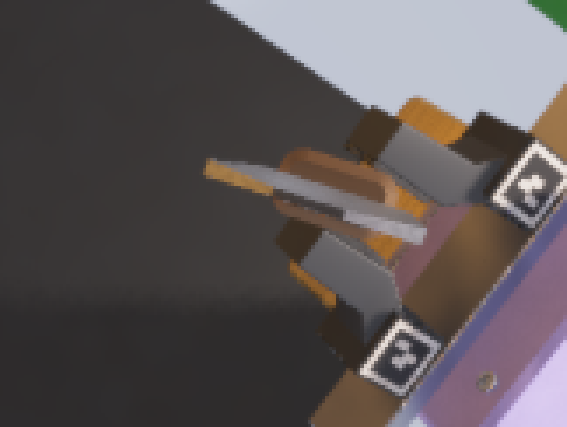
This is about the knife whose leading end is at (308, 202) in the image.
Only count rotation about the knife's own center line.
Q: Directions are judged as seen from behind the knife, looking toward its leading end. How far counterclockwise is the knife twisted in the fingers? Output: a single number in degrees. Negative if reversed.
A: -17.6

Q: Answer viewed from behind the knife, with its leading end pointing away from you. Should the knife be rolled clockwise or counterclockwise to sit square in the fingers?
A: counterclockwise
